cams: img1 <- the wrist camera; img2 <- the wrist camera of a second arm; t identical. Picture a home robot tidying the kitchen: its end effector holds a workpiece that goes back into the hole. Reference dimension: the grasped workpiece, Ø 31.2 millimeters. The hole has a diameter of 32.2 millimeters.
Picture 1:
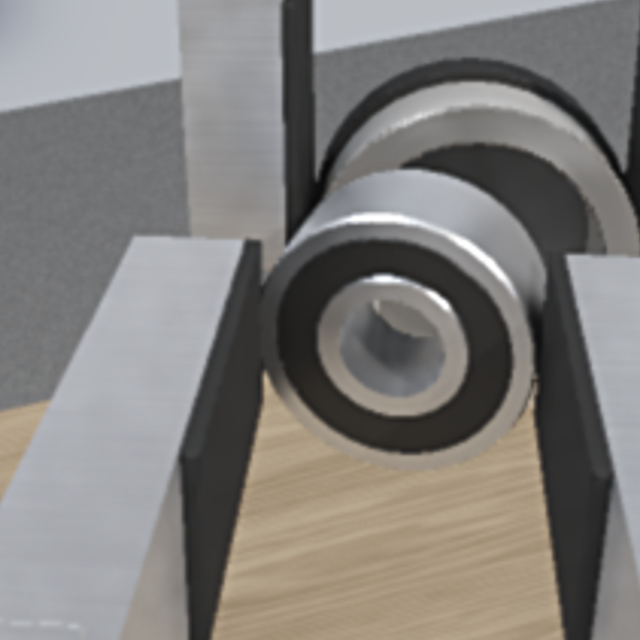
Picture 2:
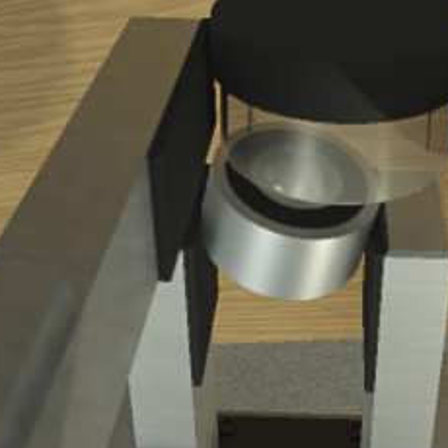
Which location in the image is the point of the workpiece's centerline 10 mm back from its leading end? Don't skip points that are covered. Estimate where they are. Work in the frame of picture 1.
(398, 334)

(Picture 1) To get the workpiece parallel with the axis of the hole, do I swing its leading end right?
no

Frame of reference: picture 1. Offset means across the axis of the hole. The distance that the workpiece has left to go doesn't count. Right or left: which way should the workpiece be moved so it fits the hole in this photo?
right

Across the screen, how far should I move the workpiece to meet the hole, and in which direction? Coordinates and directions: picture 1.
7 mm to the right

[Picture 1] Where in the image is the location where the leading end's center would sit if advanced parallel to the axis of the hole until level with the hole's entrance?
(417, 267)

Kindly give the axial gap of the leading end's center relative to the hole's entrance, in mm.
8 mm

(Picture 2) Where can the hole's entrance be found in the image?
(338, 135)

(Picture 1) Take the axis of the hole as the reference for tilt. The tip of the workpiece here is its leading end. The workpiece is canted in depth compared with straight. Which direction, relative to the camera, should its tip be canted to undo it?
Away from the camera

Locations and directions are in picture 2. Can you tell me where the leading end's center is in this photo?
(297, 174)

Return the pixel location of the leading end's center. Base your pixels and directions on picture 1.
(417, 292)

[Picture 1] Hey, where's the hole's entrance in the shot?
(475, 267)

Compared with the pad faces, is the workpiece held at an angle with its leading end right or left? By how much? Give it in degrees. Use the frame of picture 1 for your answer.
right, 12°

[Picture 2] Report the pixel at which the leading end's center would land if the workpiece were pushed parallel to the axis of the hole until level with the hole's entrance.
(298, 133)

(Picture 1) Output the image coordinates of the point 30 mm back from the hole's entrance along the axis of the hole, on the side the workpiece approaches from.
(489, 376)

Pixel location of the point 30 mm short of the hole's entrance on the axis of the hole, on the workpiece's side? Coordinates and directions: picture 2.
(333, 279)

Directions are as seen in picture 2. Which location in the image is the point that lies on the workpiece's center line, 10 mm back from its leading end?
(285, 217)
